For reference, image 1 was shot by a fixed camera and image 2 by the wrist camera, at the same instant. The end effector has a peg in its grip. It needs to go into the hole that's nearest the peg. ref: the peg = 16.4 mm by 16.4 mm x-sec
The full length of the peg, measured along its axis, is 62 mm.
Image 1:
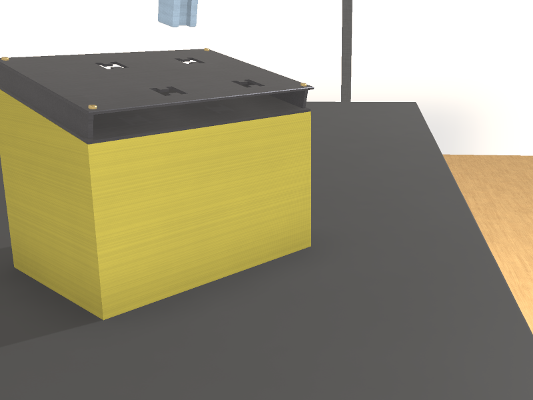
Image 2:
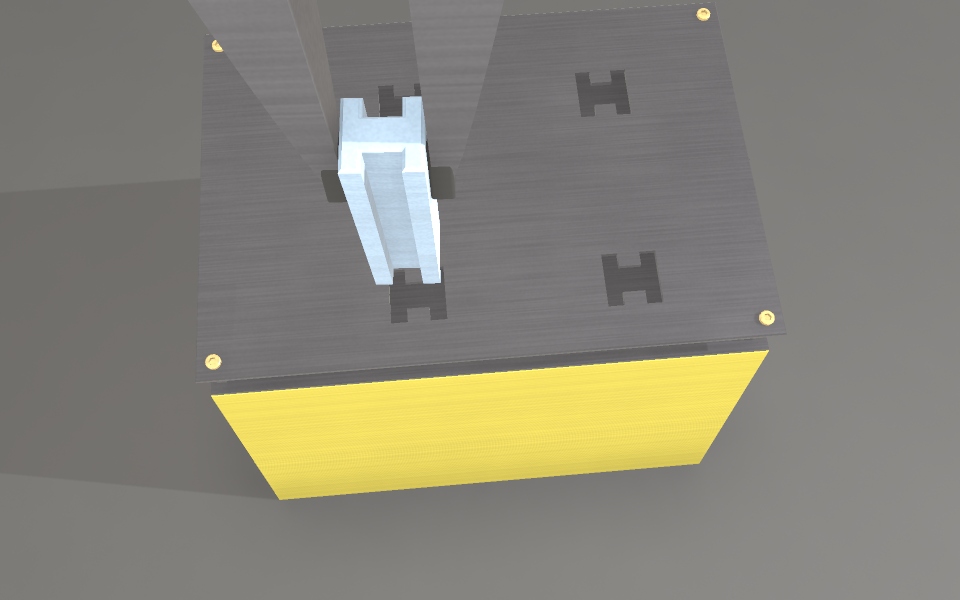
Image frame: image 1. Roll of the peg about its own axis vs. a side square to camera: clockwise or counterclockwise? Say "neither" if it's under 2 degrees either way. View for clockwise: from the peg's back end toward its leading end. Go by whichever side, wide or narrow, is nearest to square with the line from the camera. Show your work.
Across its leading end, its midline runs from (166, 24) to (187, 24)
Square to the camera, that would run from (164, 23) to (189, 25)
So it's rolled about 33° counterclockwise
So: Counterclockwise
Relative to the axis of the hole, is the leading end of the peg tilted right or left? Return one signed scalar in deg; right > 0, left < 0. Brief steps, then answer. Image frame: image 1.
Leading end at (176, 24)
10 mm back along its center line: (177, 7)
If it were straight, that would be at (178, 7)
The difference has a component of 0.2 px left
At about 1.72 px/mm, that's 0.2 / 1.72 = 0.1 mm
Its back end leans asin(0.1 / 10) = 1° that way, so its leading end points right
So: 1
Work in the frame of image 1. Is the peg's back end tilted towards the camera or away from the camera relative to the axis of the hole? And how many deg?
1 degree towards
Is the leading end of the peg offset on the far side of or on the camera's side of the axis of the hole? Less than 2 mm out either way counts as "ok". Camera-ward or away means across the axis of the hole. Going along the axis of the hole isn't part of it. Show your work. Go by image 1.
Image 1: leading end at (176, 24), hole at (168, 91)
Image 2: leading end at (408, 255), hole at (417, 294)
Let g be the gap along the axis, d the offset away from image 1's camera, and s the offset to the right in image 1
s ≈ 2.2 mm
In image 1 it looks 39.4 mm out along the axis: 0.97 g + 0.26 d = 39.4
In image 2 it looks -0.5 mm across the axis (right is positive): 0.67 d + 0.74 s = -0.5
Solving: g = 41.5 mm, d = -3.2 mm
So: Camera's side
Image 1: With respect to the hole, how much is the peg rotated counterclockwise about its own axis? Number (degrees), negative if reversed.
-4
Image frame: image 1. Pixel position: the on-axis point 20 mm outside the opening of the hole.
(170, 59)
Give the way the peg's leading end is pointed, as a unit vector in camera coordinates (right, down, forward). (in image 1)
[-0.12, 0.91, 0.40]
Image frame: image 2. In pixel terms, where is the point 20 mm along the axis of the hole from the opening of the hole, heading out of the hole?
(413, 271)
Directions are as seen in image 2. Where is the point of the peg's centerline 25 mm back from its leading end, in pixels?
(399, 214)
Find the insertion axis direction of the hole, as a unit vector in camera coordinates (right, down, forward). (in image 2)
[-0.01, 0.33, 0.94]
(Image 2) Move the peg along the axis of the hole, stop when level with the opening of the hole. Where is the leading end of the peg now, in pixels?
(417, 306)
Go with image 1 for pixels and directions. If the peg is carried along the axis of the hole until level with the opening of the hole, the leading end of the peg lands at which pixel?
(172, 92)
